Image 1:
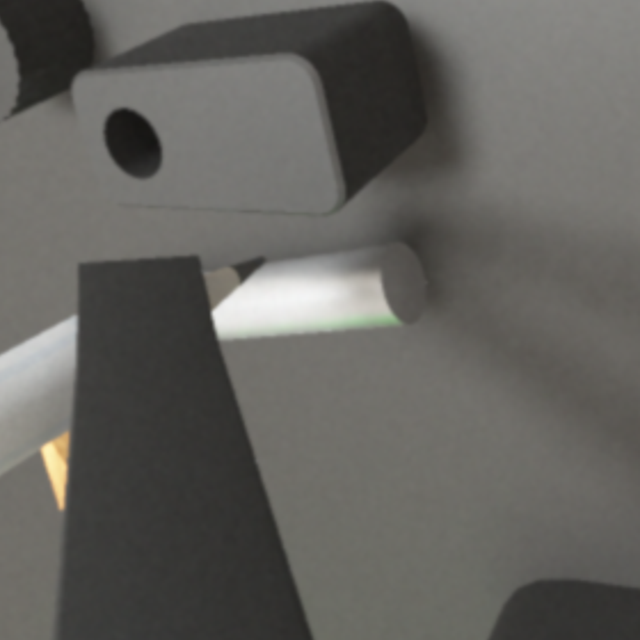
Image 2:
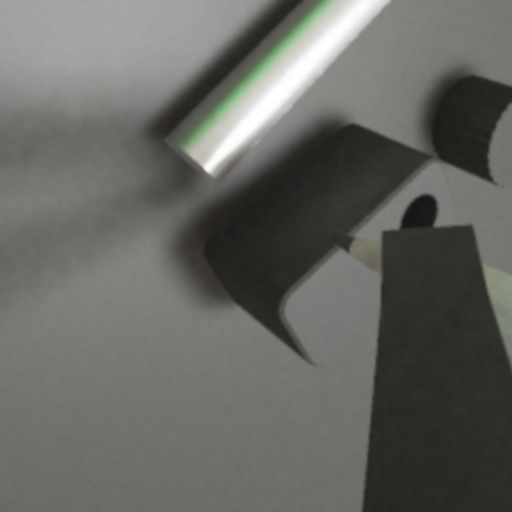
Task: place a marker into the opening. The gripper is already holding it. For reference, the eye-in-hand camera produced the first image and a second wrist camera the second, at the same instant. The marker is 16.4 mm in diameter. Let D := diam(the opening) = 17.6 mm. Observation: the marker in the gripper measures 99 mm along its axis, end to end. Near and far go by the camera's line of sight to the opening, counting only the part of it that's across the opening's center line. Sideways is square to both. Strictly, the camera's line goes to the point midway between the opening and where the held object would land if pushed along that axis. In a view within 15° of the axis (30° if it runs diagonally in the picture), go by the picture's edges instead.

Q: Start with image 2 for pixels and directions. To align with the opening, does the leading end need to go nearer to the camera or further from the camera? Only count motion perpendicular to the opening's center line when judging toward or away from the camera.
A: Further

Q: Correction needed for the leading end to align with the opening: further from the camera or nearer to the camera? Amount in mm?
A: 36.3 mm further

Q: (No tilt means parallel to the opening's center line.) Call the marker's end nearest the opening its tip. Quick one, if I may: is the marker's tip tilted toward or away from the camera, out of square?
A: Toward

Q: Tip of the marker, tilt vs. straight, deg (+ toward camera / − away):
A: 7°
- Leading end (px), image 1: (263, 259)
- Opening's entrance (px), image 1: (132, 143)
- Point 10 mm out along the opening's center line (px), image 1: (103, 160)
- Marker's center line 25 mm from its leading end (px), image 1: (176, 310)
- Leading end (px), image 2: (328, 235)
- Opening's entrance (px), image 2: (419, 219)
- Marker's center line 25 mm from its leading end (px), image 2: (401, 266)
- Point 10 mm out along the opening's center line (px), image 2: (442, 231)
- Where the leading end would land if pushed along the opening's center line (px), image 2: (322, 231)
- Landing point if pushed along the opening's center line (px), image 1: (269, 253)

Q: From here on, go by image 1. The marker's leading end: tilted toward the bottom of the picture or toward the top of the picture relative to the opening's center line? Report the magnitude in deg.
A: 7° down

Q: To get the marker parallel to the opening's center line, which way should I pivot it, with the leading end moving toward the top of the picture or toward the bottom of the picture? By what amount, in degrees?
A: 7° up
